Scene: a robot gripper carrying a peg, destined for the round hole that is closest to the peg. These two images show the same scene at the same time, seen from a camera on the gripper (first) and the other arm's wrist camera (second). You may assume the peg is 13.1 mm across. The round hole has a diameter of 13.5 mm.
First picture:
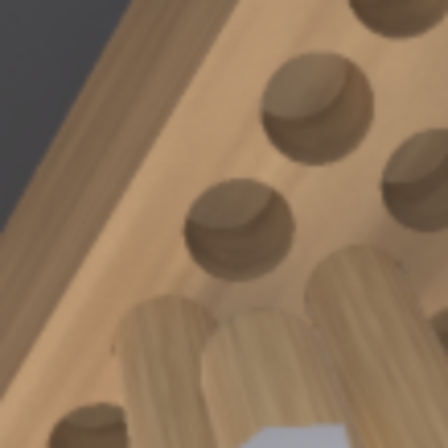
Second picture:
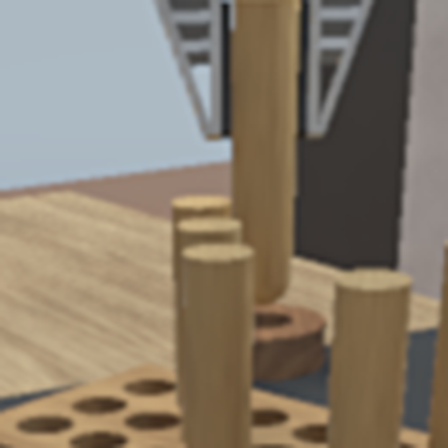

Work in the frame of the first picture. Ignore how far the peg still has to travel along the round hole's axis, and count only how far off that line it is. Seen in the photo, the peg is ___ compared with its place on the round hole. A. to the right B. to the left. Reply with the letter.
B
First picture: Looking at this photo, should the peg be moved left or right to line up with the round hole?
It should be moved right.
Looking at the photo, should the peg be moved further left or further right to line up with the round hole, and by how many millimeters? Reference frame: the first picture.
Further right, 2.3 mm
